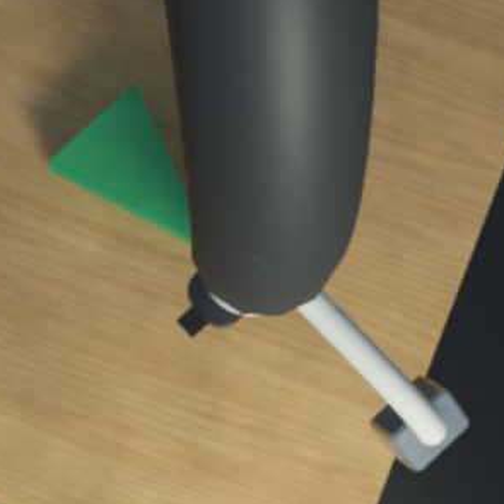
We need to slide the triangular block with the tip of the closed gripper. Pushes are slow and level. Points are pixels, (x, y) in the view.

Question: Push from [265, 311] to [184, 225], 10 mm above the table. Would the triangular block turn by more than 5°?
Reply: No.
